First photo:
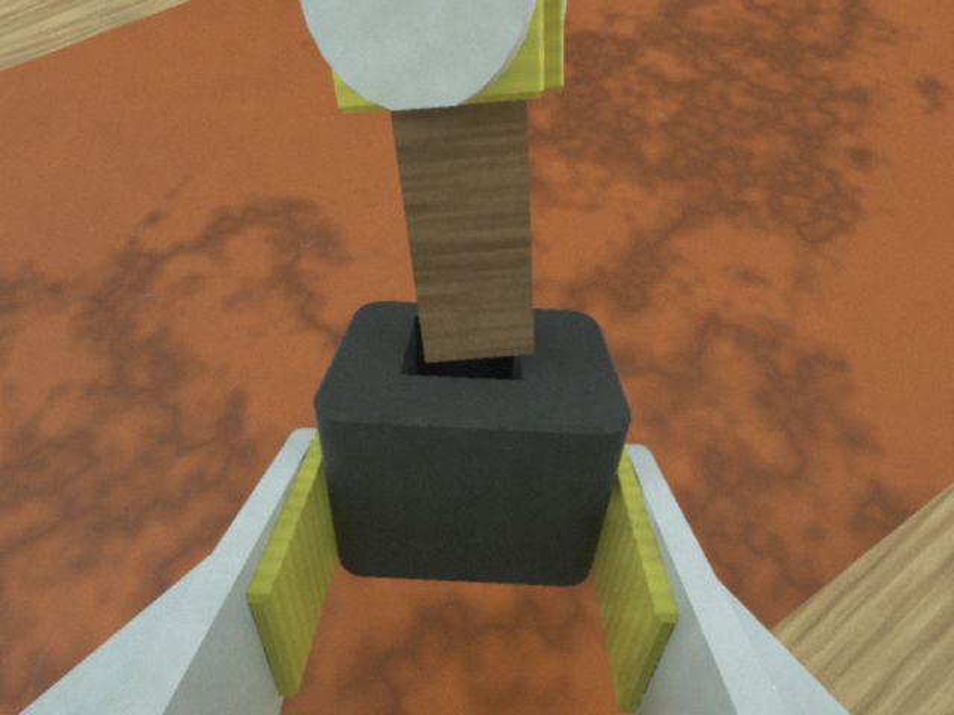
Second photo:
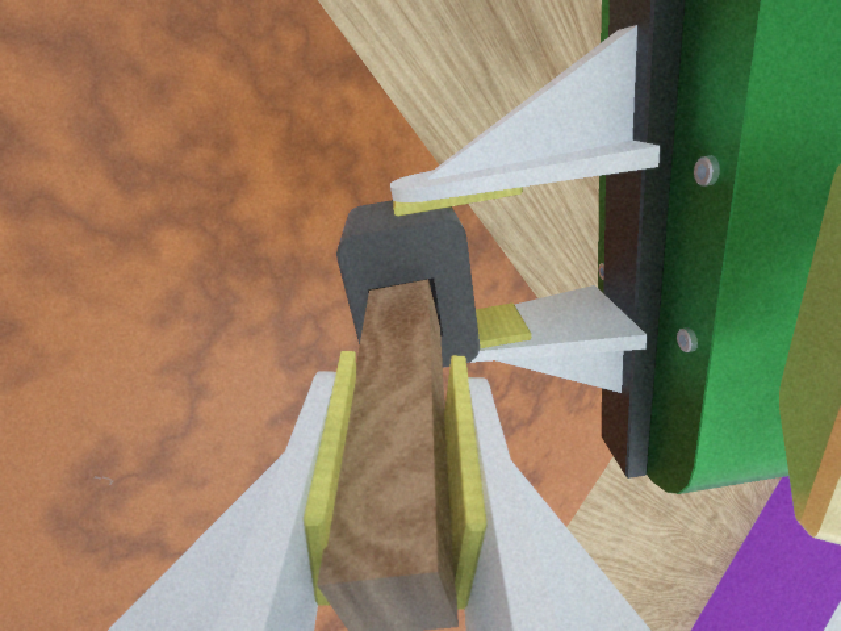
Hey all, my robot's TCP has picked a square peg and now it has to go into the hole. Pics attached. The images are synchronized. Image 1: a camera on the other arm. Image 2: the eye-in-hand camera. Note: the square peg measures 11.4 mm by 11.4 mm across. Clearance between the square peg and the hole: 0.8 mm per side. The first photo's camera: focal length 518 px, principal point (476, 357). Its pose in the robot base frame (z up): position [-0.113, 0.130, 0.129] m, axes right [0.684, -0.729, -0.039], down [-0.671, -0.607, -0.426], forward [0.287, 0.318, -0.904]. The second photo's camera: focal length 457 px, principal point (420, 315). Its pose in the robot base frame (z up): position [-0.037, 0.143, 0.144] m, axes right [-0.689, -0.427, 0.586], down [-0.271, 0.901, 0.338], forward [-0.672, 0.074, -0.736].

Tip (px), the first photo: (478, 334)
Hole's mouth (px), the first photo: (464, 345)
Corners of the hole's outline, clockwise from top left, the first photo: (415, 315), (517, 321), (522, 380), (399, 374)
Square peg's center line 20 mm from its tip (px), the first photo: (462, 146)
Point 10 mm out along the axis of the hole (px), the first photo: (466, 264)
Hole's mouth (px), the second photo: (406, 313)
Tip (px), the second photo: (405, 309)
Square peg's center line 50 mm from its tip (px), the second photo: (393, 577)
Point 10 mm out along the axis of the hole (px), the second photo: (408, 338)
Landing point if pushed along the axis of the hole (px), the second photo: (405, 306)
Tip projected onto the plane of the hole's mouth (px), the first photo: (477, 346)
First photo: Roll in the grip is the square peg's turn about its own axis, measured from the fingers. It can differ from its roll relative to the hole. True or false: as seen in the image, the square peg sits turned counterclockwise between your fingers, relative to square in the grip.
True
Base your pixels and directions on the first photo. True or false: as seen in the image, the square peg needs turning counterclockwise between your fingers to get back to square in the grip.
False
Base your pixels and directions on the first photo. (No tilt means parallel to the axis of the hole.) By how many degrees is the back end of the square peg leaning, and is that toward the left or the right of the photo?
7°, toward the left.
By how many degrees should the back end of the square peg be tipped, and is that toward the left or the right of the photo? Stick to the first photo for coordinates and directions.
7°, toward the right.
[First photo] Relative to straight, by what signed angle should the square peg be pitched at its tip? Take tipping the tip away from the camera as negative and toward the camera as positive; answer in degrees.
-5°
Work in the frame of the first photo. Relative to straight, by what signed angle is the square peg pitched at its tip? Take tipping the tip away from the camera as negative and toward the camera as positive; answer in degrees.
+5°
